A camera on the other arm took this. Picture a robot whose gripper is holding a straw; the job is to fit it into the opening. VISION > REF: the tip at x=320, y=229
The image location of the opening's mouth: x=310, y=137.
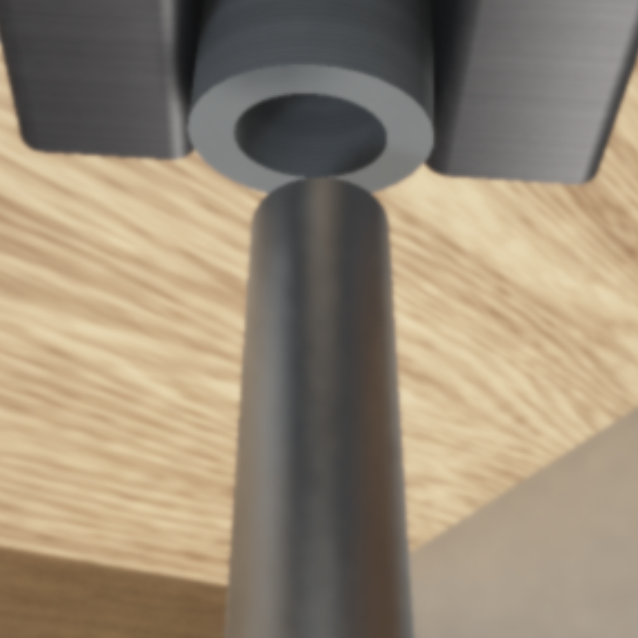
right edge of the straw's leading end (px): x=389, y=231
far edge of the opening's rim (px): x=308, y=177
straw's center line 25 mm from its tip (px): x=319, y=584
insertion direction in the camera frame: [0.05, -0.81, 0.58]
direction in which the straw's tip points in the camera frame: [0.00, -0.61, 0.79]
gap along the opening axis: 8.4 mm
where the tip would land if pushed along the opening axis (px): x=325, y=121

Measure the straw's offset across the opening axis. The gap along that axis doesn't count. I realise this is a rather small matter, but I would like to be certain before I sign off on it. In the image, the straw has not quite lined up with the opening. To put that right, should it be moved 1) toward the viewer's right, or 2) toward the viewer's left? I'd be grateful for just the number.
2

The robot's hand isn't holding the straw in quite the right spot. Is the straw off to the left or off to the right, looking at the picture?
It's off to the right.

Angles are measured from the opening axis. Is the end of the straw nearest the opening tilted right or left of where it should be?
left

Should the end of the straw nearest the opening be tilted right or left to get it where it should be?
right

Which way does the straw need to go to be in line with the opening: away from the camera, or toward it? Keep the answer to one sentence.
It needs to go away from the camera.

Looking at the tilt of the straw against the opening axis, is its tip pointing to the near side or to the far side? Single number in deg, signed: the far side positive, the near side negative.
+17

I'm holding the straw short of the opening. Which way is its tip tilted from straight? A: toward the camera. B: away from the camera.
B
